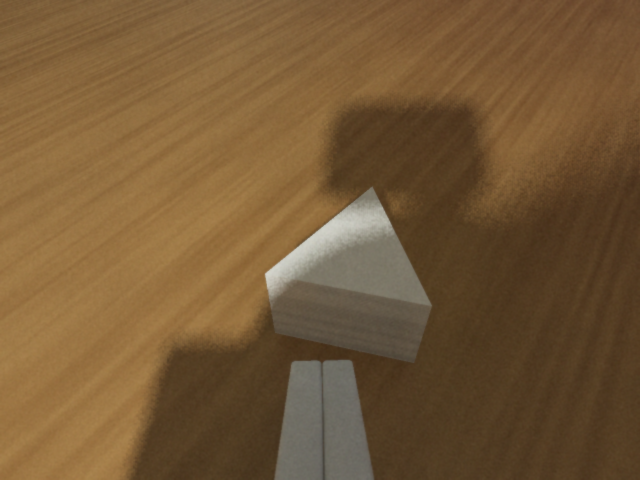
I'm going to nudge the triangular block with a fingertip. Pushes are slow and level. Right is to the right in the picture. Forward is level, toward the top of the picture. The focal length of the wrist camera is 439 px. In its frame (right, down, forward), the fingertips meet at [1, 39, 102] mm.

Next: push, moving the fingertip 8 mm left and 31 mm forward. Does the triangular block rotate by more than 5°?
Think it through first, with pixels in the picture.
The push goes from [322, 408] to [294, 297].
In the picture, it goes mostly up.
The center of mass is at [353, 282].
The push's line passes left of the center of mass.
Pushing up, left of the center of mass, turns it clockwise.
Answer: Yes
